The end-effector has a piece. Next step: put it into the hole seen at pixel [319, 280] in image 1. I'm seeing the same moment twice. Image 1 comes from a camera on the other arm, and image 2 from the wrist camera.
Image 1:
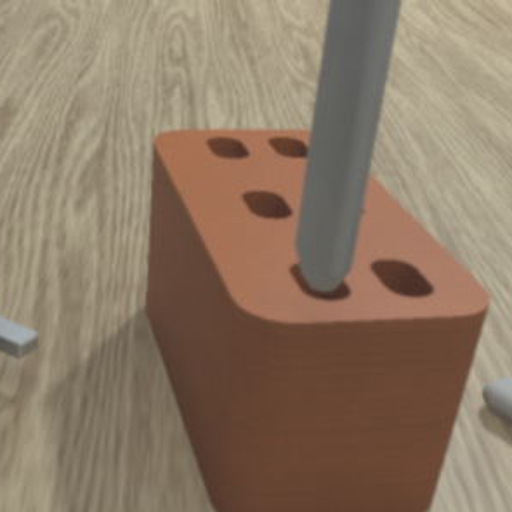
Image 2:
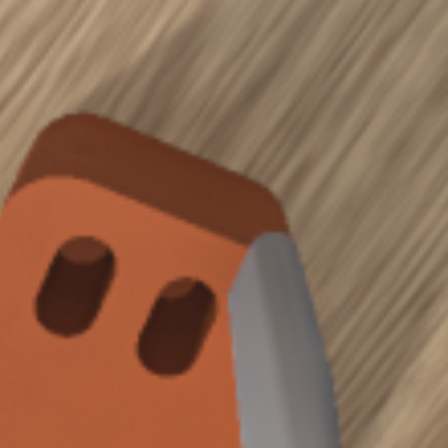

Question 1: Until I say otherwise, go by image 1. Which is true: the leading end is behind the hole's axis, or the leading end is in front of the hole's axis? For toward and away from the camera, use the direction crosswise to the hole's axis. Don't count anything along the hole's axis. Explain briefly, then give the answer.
Image 1: leading end at (318, 279), hole at (319, 280)
Image 2: leading end at (262, 269), hole at (177, 327)
Let g be the gap along the axis, d the offset away from image 1's camera, and s the offset to the right in image 1
s ≈ -0.2 mm
In image 1 it looks 0.1 mm out along the axis: 0.9 g + 0.43 d = 0.1
In image 2 it looks 11.1 mm across the axis (right is positive): -0.71 d - 0.71 s = 11.1
Solving: g = 7.5 mm, d = -15.4 mm
Answer: in front
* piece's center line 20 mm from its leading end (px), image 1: (339, 153)
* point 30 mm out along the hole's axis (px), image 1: (348, 105)
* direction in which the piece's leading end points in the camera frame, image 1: [-0.05, 0.82, 0.57]
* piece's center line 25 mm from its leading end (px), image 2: (273, 331)
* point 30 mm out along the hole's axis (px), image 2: (176, 411)
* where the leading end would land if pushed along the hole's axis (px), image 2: (259, 252)
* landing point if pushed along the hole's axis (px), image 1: (311, 322)
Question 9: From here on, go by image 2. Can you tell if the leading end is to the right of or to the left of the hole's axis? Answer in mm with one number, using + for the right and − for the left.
+12.0
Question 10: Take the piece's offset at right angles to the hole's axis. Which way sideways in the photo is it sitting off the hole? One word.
right
